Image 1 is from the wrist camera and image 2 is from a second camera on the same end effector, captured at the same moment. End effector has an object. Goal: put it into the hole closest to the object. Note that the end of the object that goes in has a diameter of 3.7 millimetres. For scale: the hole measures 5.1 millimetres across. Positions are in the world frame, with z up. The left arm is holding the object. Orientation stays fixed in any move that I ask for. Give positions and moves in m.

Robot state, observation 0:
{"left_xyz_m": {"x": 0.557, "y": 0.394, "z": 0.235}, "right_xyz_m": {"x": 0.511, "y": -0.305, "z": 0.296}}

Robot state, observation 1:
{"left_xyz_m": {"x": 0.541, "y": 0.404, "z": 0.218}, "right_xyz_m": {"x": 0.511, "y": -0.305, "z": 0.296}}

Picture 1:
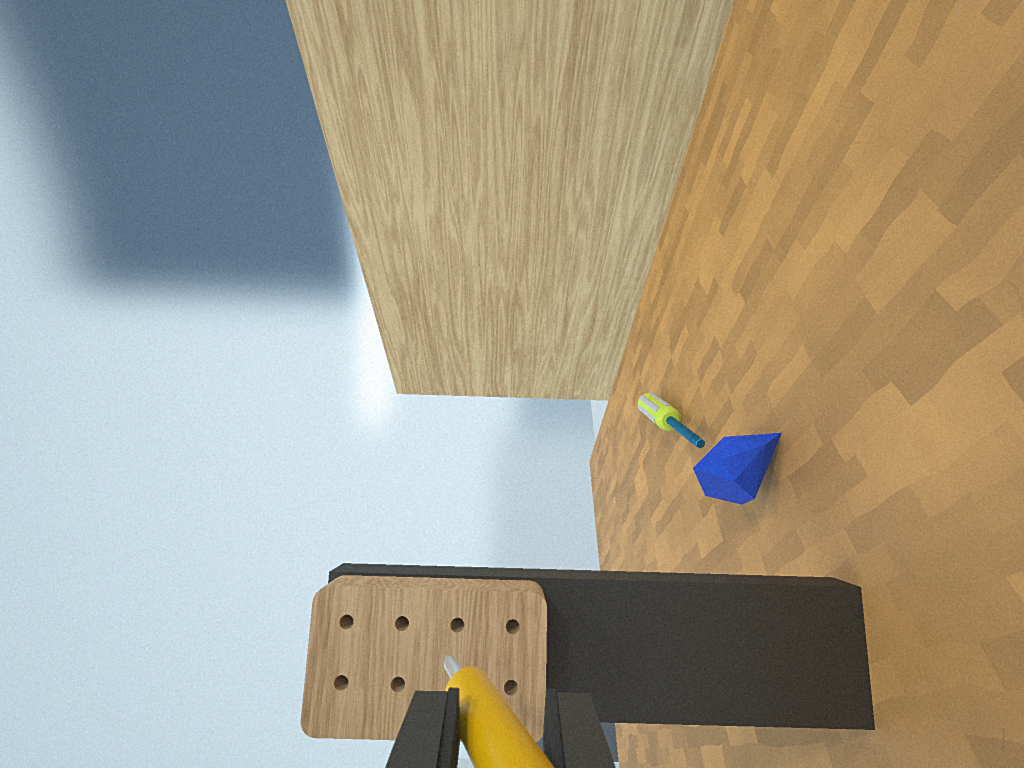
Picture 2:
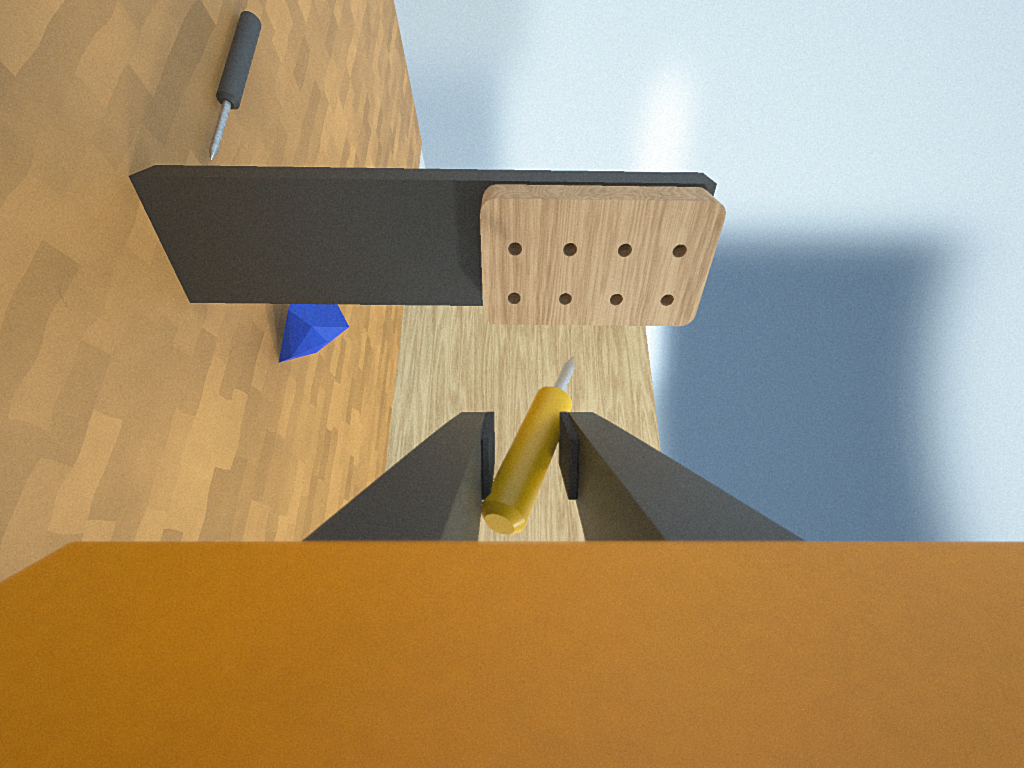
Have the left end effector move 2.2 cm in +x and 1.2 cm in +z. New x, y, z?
{"x": 0.563, "y": 0.404, "z": 0.230}
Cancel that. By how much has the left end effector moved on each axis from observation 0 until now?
{"x": -0.016, "y": 0.010, "z": -0.017}
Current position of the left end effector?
{"x": 0.541, "y": 0.404, "z": 0.218}
